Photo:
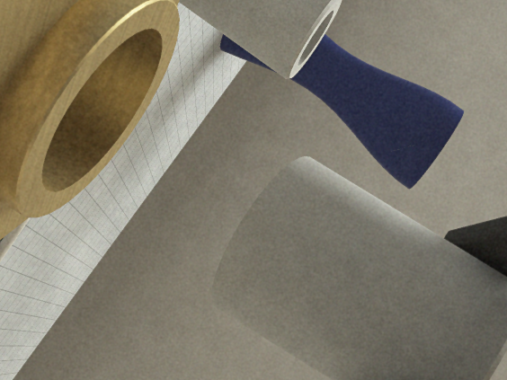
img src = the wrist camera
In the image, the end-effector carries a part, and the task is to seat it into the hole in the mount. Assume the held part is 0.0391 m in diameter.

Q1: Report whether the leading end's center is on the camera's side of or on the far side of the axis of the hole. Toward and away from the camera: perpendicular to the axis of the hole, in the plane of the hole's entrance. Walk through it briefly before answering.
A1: Leading end at (265, 234), hole at (105, 112)
Gap along the axis ≈ 40.2 mm
Pushed straight in, it lands at (100, 124)
Its miss has a component of 2.7 px away from the camera
Scale that way ≈ 1.46 px/mm
Offset = 2.7 / 1.46 = 1.8 mm
Final answer: Far side
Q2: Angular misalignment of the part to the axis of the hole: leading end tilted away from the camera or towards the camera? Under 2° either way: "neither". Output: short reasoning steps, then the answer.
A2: If it were straight, the part would be seen about 88° from end-on
It's seen about 74° from end-on
Its tail end leans 88 - 74 = 14° towards the camera, so its leading end points away from the camera
Final answer: Away
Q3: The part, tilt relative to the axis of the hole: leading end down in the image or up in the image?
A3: Down
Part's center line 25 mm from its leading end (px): (362, 293)
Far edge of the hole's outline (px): (126, 127)
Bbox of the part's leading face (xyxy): [211, 156, 314, 309]
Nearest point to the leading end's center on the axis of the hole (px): (272, 223)
